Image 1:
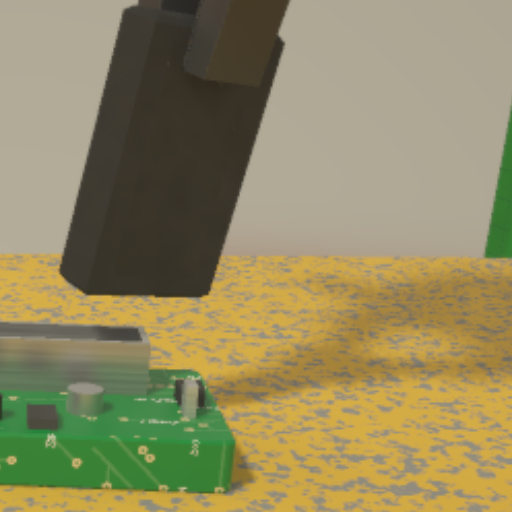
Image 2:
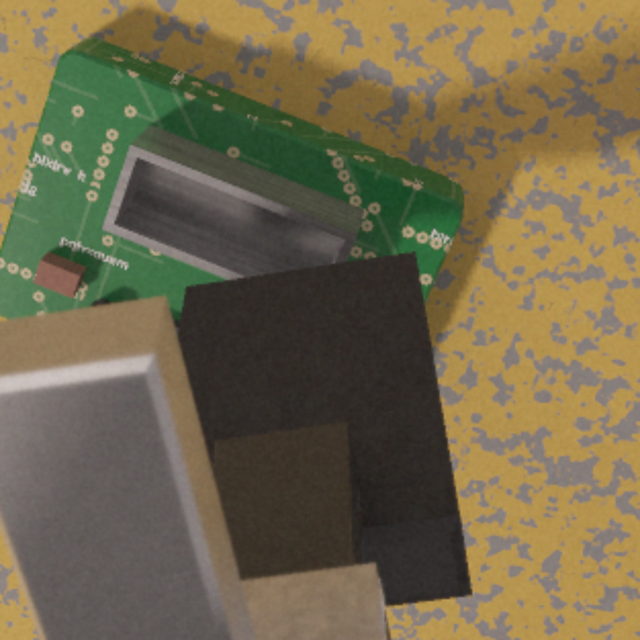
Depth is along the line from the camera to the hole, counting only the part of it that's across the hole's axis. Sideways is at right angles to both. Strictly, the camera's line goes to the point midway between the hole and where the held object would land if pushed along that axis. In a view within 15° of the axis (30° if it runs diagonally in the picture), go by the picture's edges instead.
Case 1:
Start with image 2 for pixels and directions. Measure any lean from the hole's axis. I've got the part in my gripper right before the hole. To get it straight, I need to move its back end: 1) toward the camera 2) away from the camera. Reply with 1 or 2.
1
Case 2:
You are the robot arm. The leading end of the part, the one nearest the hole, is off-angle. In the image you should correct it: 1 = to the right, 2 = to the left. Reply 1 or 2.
1
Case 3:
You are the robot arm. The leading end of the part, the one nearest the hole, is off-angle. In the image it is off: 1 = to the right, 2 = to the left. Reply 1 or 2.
2
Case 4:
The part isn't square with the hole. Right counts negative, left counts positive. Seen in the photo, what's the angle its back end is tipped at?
-9.9°
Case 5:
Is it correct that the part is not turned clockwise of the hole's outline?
Yes
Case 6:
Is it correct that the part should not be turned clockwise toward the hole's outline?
No
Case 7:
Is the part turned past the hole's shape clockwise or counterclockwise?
counterclockwise
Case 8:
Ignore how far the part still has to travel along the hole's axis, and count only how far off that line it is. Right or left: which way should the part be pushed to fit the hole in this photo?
It should be pushed to the left.
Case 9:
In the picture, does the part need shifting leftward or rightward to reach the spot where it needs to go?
It needs shifting leftward.
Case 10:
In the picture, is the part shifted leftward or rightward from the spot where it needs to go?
It's shifted rightward.
